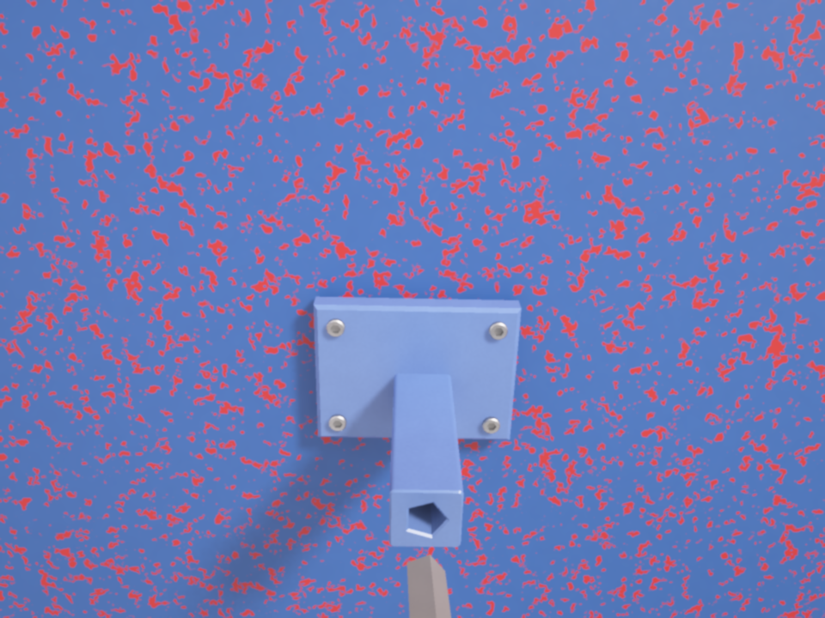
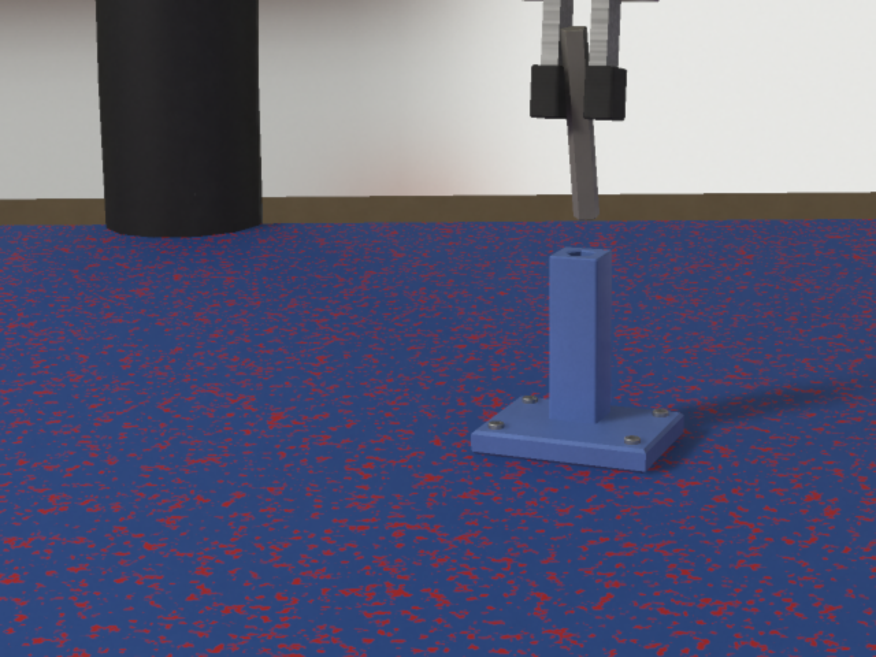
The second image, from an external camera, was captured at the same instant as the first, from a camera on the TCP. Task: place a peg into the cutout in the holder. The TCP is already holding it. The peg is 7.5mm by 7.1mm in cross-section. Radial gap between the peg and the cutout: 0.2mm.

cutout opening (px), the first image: (425, 520)
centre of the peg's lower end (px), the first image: (424, 571)
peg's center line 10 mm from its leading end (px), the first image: (427, 606)
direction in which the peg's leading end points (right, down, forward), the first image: [-0.04, -0.27, 0.96]
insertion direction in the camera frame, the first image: [-0.01, -0.39, 0.92]
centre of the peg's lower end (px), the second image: (586, 216)
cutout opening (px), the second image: (580, 252)
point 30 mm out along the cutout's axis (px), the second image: (581, 147)
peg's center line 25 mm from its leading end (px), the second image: (580, 131)
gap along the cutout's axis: 9.7 mm
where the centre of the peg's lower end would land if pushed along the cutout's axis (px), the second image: (586, 250)
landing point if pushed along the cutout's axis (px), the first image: (423, 536)

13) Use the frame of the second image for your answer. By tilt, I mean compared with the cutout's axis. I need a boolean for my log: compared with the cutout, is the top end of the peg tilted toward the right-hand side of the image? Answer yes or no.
no

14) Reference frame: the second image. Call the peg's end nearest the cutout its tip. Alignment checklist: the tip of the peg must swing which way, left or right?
left

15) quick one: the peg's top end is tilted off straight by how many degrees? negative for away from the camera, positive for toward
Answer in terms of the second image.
+6°

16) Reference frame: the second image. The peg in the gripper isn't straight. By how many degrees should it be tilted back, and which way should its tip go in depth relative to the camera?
6°, tip toward the camera

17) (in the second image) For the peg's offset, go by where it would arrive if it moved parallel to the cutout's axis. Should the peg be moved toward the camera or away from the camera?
toward the camera

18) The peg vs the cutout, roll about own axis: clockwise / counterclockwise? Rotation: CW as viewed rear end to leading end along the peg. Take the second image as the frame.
counterclockwise

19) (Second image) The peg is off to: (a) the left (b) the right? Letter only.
b

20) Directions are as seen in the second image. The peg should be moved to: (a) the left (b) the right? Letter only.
a
